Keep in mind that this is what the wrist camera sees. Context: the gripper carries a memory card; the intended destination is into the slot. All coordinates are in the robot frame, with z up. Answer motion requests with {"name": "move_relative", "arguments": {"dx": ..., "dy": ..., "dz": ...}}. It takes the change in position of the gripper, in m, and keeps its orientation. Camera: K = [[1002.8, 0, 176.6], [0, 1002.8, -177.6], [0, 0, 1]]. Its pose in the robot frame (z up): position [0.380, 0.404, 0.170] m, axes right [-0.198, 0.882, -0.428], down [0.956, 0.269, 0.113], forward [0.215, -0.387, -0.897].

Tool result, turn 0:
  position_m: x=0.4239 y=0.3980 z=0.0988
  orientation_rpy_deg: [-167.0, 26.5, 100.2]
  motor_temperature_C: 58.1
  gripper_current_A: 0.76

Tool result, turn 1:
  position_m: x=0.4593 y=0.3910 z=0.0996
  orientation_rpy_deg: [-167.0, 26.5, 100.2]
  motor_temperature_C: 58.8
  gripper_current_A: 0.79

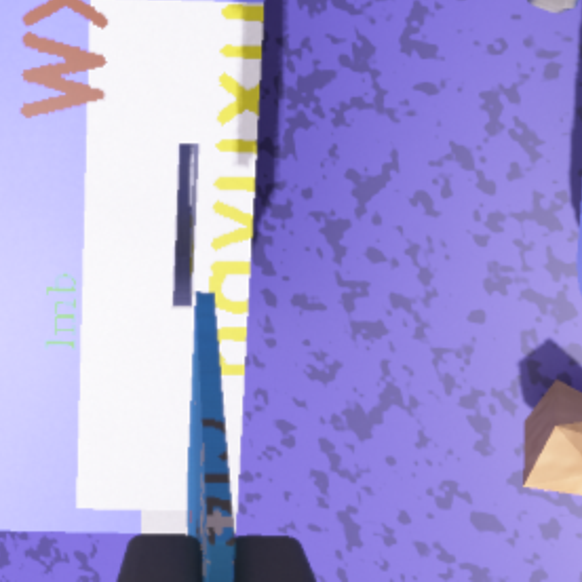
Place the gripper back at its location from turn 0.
{"name": "move_relative", "arguments": {"dx": -0.0354, "dy": 0.0070, "dz": -0.0008}}
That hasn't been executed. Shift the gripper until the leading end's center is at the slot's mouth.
{"name": "move_relative", "arguments": {"dx": 0.0018, "dy": -0.0147, "dz": -0.0282}}
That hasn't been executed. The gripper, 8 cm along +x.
{"name": "move_relative", "arguments": {"dx": 0.0800, "dy": 0.0000, "dz": 0.0000}}
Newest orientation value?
[-167.0, 26.5, 100.2]
